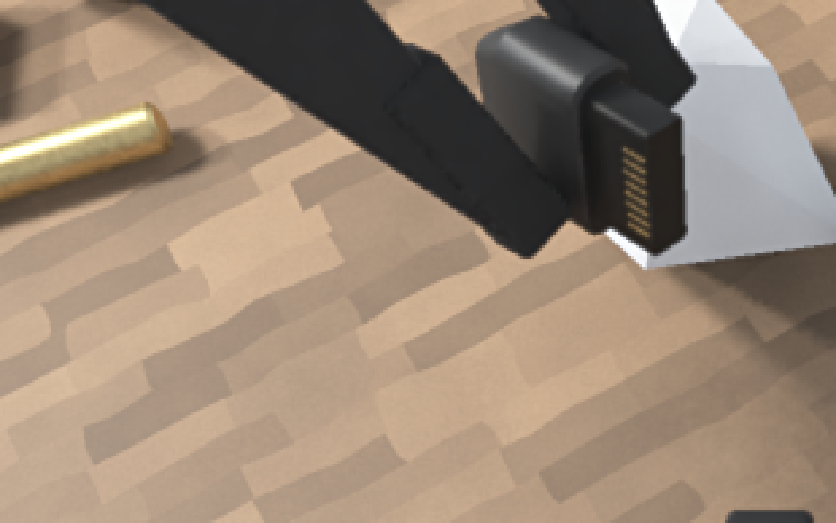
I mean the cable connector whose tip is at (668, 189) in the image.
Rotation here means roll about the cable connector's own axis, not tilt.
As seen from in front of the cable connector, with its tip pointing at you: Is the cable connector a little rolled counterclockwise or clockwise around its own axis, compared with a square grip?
clockwise
